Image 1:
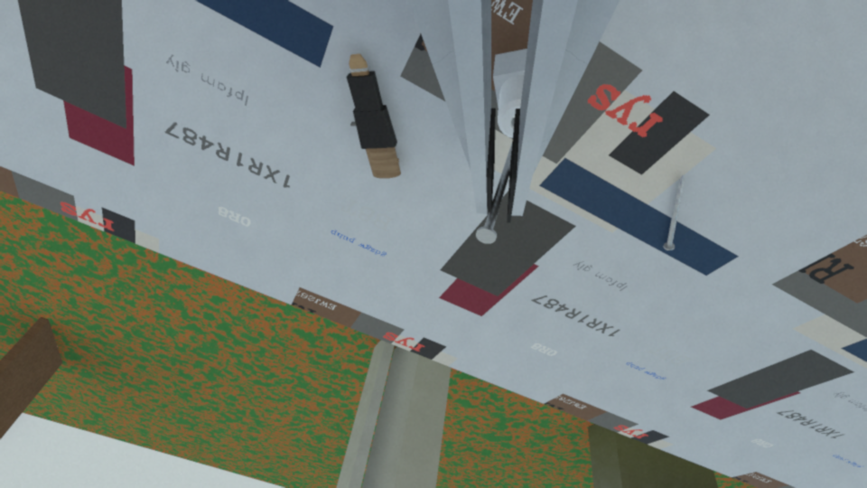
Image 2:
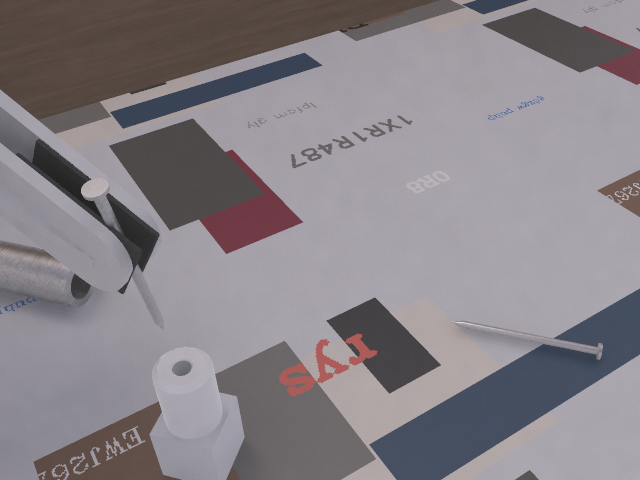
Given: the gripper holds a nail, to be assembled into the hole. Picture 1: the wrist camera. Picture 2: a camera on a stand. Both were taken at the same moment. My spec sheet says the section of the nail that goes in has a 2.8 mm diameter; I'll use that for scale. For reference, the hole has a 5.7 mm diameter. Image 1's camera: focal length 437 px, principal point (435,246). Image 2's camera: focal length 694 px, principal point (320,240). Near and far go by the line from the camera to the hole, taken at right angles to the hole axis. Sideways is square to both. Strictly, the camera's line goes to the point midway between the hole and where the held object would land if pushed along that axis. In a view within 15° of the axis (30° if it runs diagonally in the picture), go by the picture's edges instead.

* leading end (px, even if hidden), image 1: (517,137)
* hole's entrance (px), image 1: (518,122)
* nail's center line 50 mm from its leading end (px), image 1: (489,225)
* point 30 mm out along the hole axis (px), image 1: (517,165)
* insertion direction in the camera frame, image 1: [0.14, -0.71, 0.69]
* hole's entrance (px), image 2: (181,367)
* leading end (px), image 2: (163,328)
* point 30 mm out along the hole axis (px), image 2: (162,293)
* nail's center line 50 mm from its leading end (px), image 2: (102,203)
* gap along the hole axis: 16 mm
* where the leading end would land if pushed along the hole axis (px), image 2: (173,364)
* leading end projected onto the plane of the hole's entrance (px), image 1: (517,116)
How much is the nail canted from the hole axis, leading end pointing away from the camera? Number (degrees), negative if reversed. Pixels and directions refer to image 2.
+6
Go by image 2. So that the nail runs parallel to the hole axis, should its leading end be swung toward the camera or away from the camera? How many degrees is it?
toward, 6 degrees
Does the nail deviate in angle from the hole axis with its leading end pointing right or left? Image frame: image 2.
right
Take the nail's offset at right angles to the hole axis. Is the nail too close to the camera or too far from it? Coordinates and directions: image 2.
Too far
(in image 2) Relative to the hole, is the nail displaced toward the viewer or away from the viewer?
Away from the viewer
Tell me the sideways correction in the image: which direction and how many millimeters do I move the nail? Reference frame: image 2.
Right, 2 mm
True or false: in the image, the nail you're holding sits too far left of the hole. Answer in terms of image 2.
True
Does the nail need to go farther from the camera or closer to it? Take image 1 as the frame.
Farther from the camera, by 3 mm.
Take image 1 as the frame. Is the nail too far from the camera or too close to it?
Too close to the camera, by 3 mm.
